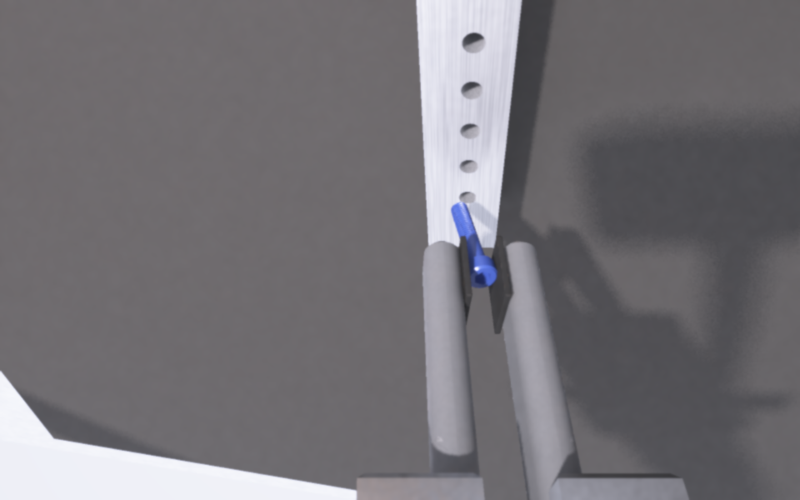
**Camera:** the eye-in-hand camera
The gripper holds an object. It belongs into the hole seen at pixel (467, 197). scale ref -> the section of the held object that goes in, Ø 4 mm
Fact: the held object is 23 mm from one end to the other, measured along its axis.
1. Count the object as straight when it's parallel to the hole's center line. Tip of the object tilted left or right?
Left
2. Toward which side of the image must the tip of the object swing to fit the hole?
Right
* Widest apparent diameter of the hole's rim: 18 px
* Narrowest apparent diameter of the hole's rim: 12 px
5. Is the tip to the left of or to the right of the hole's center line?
Left
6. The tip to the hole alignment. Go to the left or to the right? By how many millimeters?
Right, 1.9 mm
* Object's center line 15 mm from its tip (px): [473, 251]
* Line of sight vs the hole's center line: 48°
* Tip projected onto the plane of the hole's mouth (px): [460, 184]
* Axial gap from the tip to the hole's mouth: 7.7 mm
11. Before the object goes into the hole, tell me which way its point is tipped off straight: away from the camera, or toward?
Away
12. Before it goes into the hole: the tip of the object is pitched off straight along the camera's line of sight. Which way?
Away from the lens
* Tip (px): [459, 208]
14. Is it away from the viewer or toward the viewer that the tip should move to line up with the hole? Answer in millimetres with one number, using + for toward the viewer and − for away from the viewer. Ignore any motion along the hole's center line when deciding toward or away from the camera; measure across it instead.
-4.7
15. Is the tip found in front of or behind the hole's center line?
In front
